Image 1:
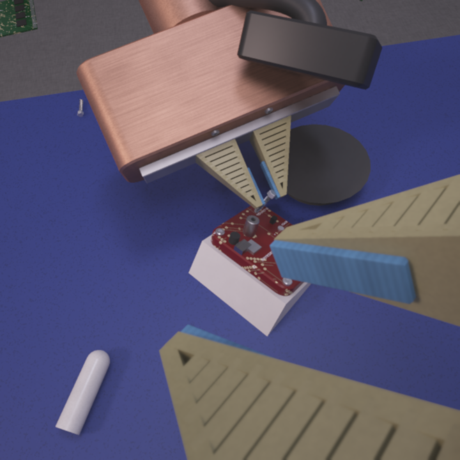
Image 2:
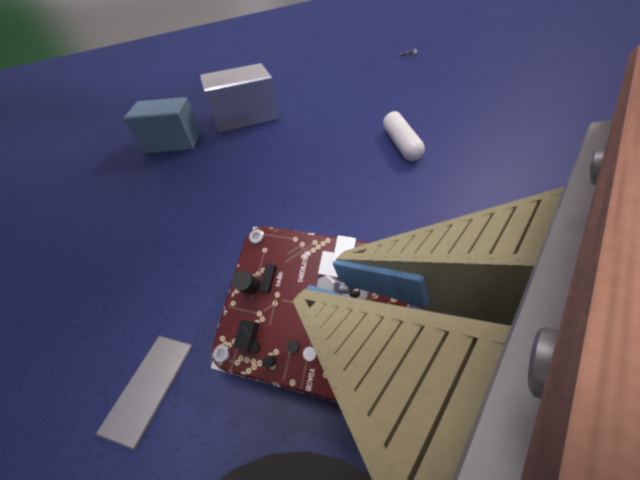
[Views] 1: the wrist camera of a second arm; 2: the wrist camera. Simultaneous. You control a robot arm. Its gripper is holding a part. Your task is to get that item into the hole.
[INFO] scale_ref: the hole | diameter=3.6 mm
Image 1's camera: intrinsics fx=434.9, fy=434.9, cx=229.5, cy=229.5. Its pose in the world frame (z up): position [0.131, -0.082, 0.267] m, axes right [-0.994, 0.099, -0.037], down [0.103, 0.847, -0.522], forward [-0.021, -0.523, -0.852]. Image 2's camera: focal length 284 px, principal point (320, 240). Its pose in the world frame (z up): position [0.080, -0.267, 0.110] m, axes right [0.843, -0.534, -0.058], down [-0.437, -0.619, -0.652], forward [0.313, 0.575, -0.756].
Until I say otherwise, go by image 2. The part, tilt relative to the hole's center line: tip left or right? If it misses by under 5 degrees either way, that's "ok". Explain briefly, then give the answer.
Tip at (353, 289)
10 mm back along its center line: (339, 287)
If it were straight, that would be at (352, 282)
The difference has a component of 13.0 px left
At about 3.91 px/mm, that's 13.0 / 3.91 = 3.3 mm
Its rear end leans asin(3.3 / 10) = 19° that way, so its tip points right
=> right
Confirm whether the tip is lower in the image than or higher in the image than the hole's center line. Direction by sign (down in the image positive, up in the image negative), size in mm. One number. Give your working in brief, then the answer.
Tip at (353, 289), hole at (354, 292)
Gap along the axis ≈ 6.9 mm
Pushed straight in, it lands at (354, 292)
Its miss has a component of 0.0 px down in the image
Scale that way ≈ 3.23 px/mm
Offset = 0.0 / 3.23 = 0.0 mm
=> 0.0
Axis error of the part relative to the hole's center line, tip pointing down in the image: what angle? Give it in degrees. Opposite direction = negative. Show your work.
Tip at (353, 289)
10 mm back along its center line: (339, 287)
If it were straight, that would be at (352, 282)
The difference has a component of 4.6 px down in the image
At about 3.88 px/mm, that's 4.6 / 3.88 = 1.2 mm
Its rear end leans asin(1.2 / 10) = 7° that way, so its tip points up in the image
=> -7
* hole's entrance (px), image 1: (253, 219)
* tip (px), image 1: (255, 211)
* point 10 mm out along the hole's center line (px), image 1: (257, 207)
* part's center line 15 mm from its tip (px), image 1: (270, 196)
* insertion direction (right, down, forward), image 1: [-0.21, 0.73, 0.65]
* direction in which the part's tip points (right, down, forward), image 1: [-0.54, 0.59, 0.60]
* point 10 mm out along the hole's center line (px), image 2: (353, 287)
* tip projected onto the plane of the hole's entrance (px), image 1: (253, 219)
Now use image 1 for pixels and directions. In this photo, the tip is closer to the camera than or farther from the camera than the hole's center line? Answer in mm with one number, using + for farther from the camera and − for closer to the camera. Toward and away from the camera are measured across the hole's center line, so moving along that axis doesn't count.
0.0
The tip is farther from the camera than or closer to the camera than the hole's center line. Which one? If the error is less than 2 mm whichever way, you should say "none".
none
